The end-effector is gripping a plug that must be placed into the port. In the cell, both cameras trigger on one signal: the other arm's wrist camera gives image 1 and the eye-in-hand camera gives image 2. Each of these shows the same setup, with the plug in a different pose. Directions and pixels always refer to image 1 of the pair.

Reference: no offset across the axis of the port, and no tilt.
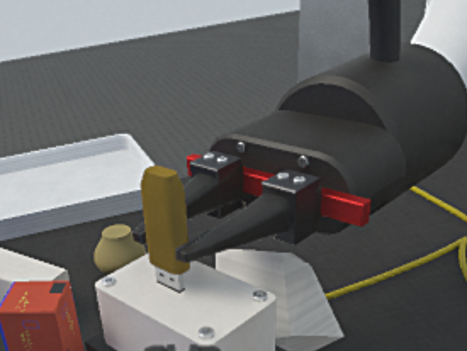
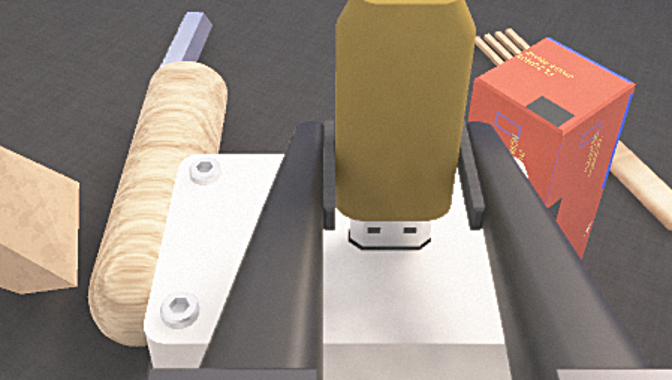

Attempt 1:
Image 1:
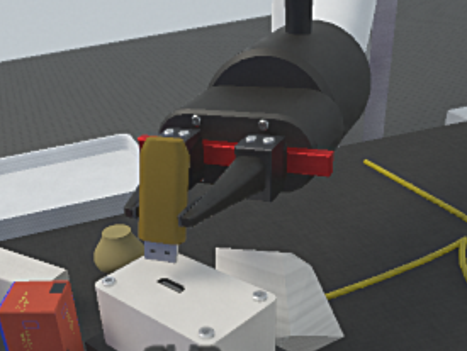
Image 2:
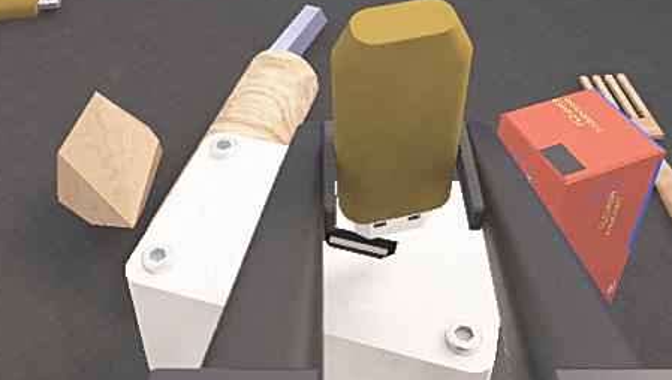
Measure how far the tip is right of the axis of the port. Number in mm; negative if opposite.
-3.2
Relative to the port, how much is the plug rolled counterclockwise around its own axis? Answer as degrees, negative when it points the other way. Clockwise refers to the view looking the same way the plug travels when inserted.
28.9
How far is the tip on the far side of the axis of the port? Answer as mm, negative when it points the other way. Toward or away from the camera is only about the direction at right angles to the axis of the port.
5.9
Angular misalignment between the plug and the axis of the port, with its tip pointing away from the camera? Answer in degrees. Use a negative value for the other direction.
-7.4

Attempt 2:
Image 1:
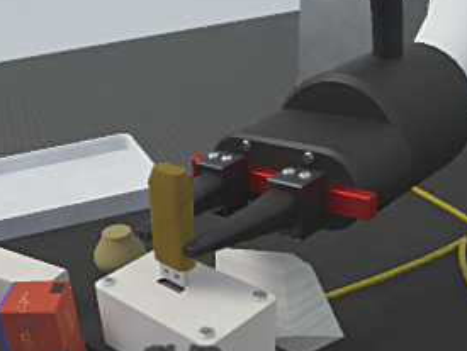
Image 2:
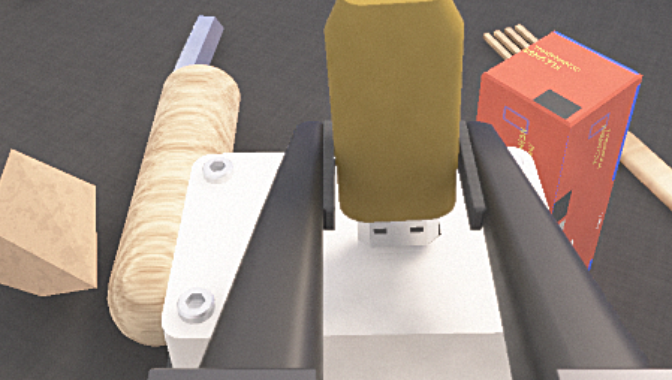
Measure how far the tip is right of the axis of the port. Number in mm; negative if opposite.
2.1
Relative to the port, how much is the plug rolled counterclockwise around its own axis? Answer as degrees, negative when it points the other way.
0.0
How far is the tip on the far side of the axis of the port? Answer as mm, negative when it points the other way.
1.0
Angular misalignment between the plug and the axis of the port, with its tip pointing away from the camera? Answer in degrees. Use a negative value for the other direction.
1.8

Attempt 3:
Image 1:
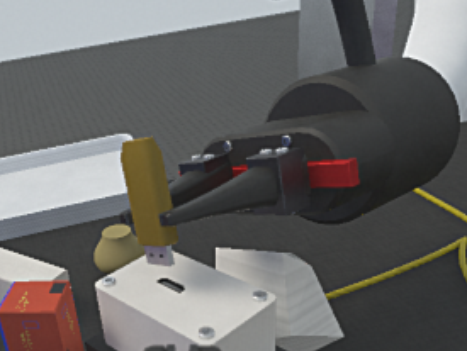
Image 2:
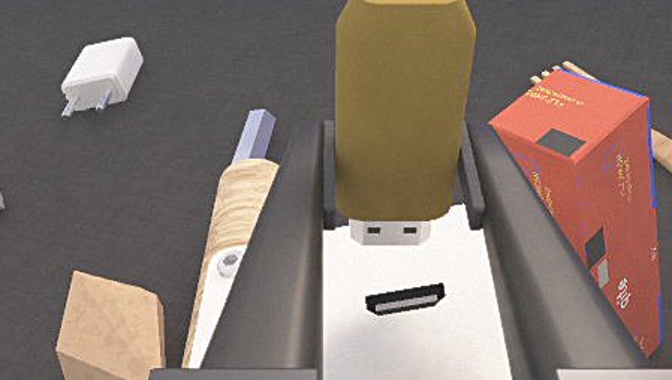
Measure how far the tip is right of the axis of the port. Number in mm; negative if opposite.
-2.8
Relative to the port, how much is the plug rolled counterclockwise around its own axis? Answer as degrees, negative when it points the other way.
0.0
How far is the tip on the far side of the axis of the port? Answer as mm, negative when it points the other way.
-2.4
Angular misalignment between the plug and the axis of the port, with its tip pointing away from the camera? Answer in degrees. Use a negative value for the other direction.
-15.0
